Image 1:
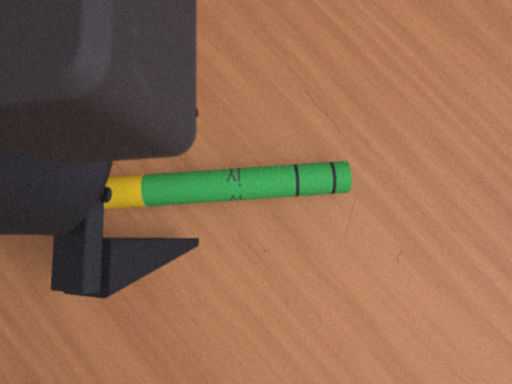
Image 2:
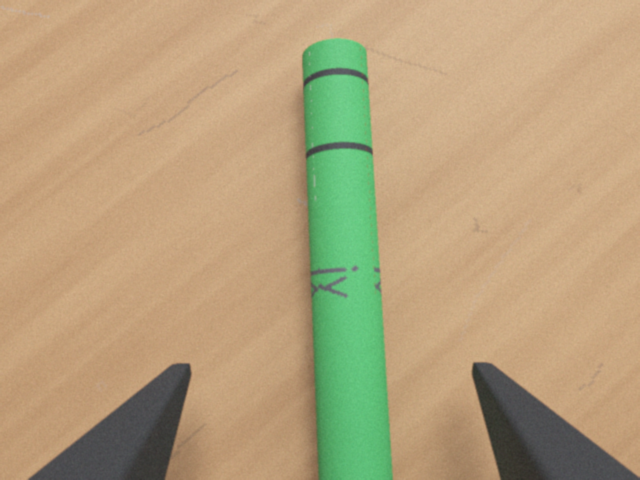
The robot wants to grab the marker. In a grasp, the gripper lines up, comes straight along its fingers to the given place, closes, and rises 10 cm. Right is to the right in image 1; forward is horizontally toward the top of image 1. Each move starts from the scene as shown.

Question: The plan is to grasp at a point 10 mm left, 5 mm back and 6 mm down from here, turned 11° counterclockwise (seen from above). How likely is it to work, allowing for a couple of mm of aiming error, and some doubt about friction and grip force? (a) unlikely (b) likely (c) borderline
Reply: c

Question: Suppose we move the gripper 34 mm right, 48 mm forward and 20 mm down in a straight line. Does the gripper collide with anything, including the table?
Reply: Yes.

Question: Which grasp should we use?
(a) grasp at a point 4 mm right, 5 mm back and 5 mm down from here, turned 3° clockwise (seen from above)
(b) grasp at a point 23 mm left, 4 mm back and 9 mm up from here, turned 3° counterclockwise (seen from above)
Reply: (a)

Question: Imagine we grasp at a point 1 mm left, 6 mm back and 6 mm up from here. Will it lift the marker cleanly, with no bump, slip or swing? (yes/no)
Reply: no
